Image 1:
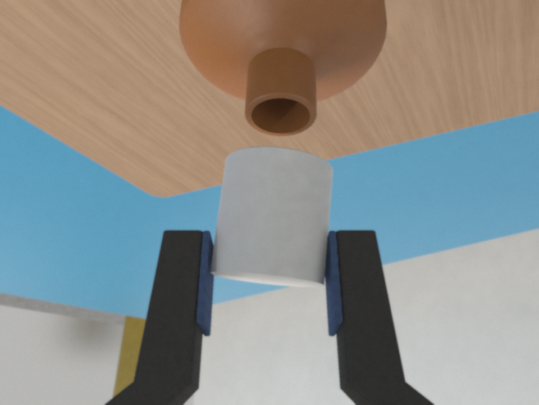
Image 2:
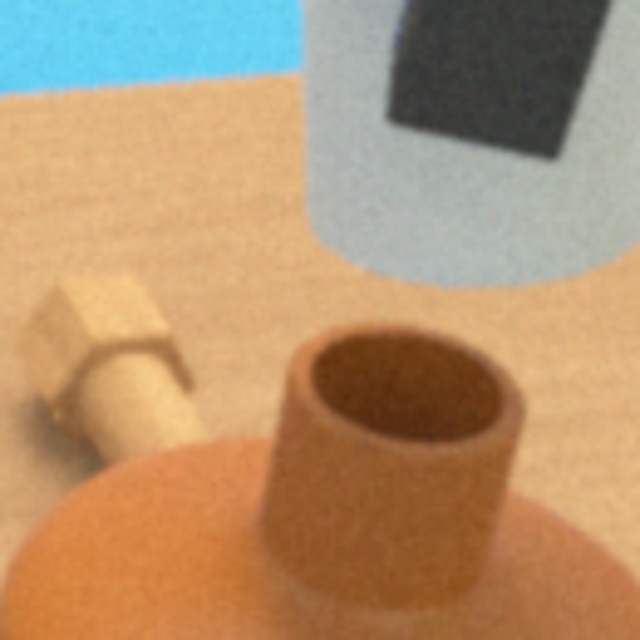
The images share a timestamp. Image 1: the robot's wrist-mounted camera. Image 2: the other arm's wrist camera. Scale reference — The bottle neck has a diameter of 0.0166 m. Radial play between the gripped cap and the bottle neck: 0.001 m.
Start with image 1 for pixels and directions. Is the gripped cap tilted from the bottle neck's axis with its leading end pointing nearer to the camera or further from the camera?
Nearer
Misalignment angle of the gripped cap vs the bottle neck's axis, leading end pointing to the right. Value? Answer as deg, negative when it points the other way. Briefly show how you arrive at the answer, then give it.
Leading end at [279, 165]
20 mm back along its center line: [269, 259]
If it were straight, that would be at [277, 255]
The difference has a component of 8.3 px to the left
At about 5.04 px/mm, that's 8.3 / 5.04 = 1.6 mm
Its rear end leans asin(1.6 / 20) = 5° that way, so its leading end points to the right
So: 5
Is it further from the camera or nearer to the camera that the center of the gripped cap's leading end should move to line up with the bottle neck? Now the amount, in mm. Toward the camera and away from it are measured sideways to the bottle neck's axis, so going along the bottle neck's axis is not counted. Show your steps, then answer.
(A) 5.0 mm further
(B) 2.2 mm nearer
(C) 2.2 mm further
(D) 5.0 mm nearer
Image 1: leading end at [279, 165], bottle neck at [280, 116]
Image 2: leading end at [480, 213], bottle neck at [407, 386]
Let g be the gap along the axis, d the offset away from image 1's camera, and s the offset to the right in image 1
s ≈ -0.1 mm
In image 1 it looks 10.3 mm out along the axis: 0.81 g + 0.59 d = 10.3
In image 2 it looks 2.2 mm across the axis (right is positive): -1.0 d + 0.09 s = 2.2
Solving: g = 14.3 mm, d = -2.2 mm
So: C
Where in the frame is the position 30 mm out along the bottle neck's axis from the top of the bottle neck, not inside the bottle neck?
[278, 238]
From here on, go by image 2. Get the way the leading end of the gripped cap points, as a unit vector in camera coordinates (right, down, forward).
[0.05, 0.86, 0.50]
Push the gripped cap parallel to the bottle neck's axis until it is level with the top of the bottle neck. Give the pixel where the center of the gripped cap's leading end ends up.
[439, 390]
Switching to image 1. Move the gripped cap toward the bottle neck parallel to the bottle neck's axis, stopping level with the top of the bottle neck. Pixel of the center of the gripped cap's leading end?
[280, 111]
